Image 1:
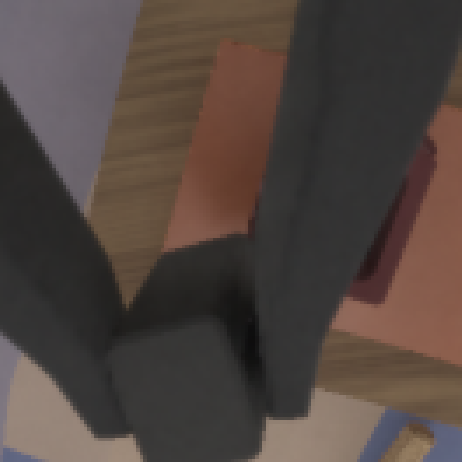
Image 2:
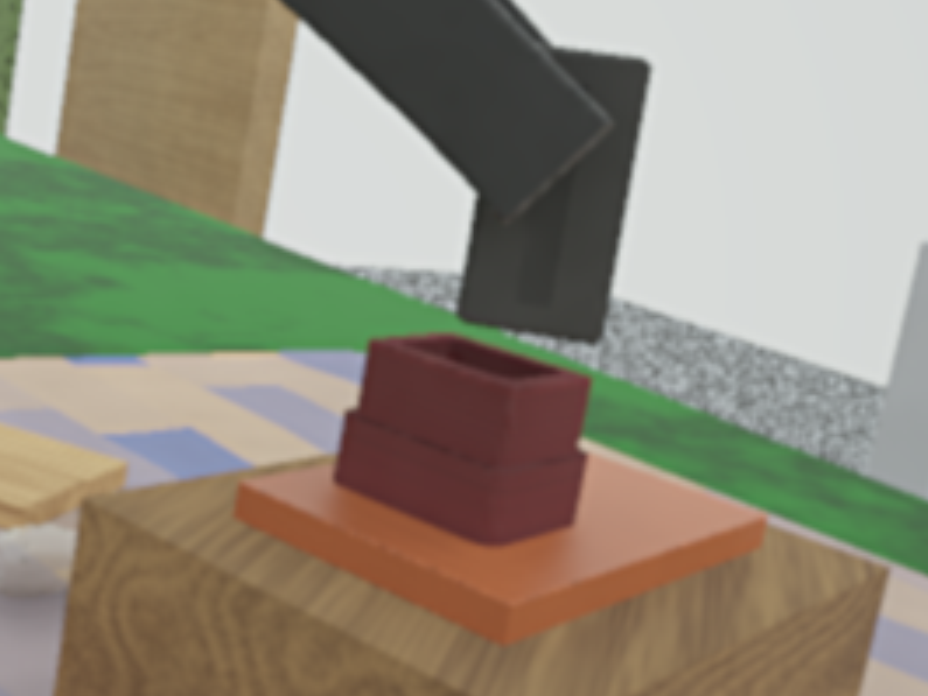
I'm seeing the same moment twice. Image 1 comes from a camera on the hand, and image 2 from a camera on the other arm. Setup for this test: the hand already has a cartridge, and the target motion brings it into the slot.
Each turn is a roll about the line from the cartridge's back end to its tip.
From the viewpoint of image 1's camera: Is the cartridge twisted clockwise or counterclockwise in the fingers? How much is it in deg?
counterclockwise, 11 degrees
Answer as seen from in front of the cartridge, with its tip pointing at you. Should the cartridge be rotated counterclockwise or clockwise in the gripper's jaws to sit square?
counterclockwise
